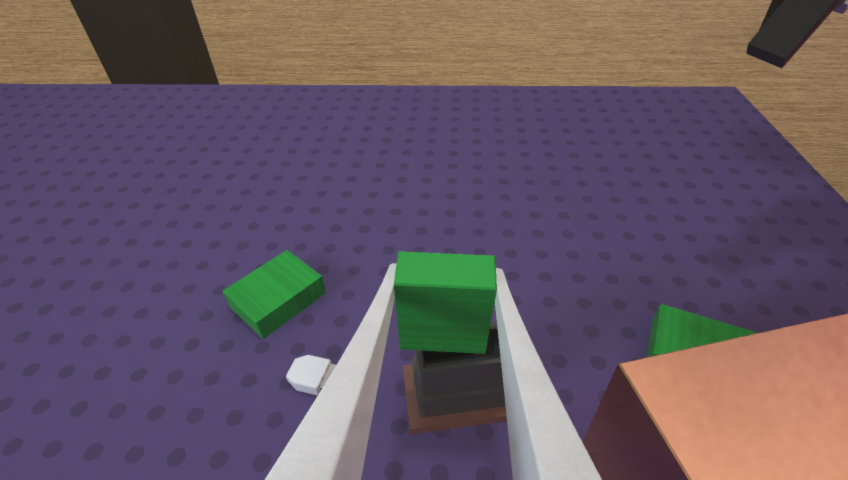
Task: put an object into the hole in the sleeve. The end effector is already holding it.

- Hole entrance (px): x=462, y=345
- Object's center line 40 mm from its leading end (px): x=445, y=278
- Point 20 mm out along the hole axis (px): x=464, y=317
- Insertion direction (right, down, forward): [0.03, 0.74, 0.68]
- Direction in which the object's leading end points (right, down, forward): [0.01, 0.66, 0.75]
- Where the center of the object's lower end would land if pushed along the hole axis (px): x=443, y=352
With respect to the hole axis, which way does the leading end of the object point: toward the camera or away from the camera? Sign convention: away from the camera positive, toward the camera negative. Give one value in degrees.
+6
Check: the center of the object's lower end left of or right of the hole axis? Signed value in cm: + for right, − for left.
-0.85
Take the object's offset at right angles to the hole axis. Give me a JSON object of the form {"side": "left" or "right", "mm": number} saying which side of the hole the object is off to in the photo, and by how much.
{"side": "left", "mm": 8.5}
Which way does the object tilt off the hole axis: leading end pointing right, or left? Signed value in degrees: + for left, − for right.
+1
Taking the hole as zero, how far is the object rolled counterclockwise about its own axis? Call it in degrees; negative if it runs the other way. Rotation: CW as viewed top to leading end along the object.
-11
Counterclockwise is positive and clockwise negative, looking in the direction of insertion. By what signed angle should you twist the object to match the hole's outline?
+11°
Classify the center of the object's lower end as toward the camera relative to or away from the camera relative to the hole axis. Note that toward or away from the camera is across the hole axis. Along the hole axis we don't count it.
Toward
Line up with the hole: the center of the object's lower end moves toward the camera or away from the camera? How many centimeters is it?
Away, 0.37 cm
